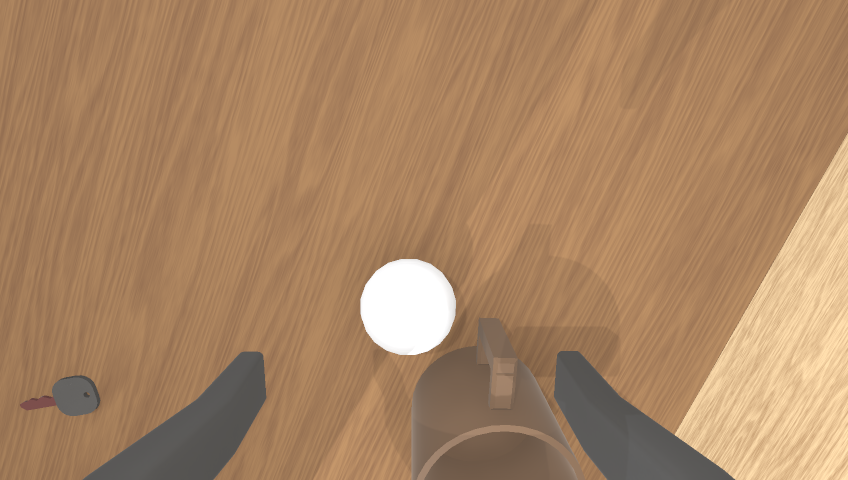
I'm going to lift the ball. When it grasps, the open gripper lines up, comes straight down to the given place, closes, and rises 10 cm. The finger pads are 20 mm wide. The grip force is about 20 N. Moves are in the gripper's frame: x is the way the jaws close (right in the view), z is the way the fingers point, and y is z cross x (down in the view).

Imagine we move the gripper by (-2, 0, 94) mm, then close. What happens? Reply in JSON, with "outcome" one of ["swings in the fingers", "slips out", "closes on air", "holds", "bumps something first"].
{"outcome": "holds"}

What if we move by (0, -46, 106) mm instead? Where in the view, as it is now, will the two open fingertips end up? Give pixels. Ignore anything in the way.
(318, 207) and (504, 208)

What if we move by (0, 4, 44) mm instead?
(295, 336) and (526, 335)
